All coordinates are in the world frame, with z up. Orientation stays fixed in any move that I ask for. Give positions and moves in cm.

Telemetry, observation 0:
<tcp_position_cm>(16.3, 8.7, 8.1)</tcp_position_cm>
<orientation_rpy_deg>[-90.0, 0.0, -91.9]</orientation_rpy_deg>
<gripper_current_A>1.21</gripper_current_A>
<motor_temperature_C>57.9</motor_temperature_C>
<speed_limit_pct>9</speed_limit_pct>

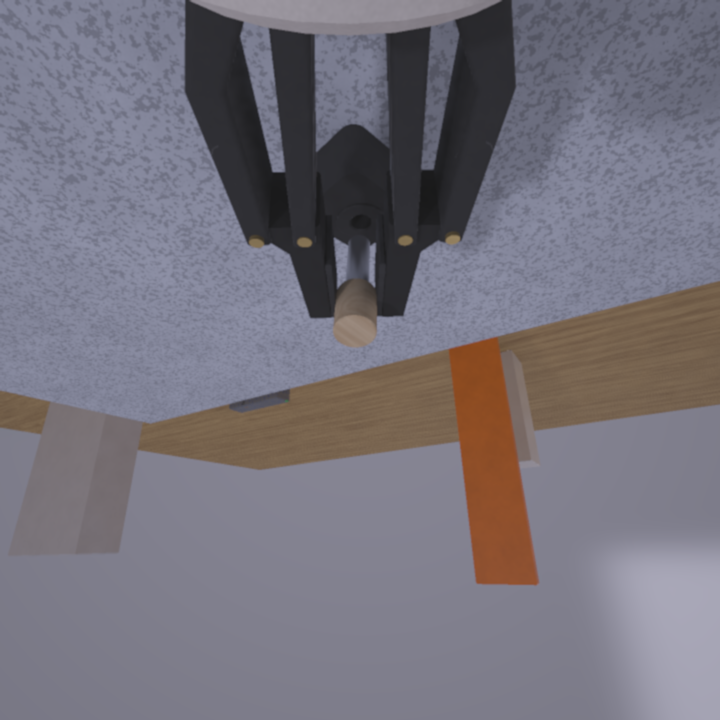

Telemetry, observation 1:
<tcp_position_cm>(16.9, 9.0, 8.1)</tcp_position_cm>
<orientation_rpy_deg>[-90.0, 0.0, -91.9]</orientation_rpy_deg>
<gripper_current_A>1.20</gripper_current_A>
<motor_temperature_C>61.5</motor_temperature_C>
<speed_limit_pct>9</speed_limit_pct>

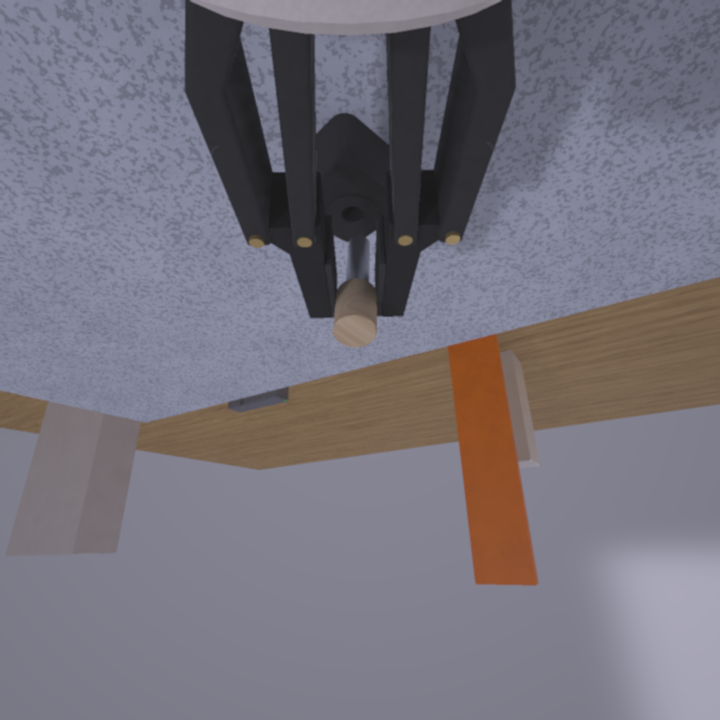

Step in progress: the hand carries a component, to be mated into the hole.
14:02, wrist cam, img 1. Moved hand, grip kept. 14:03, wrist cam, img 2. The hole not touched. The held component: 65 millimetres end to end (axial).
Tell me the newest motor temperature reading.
61.5 C
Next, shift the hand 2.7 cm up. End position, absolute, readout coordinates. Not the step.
(16.9, 9.0, 10.8)
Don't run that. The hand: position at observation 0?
(16.3, 8.7, 8.1)
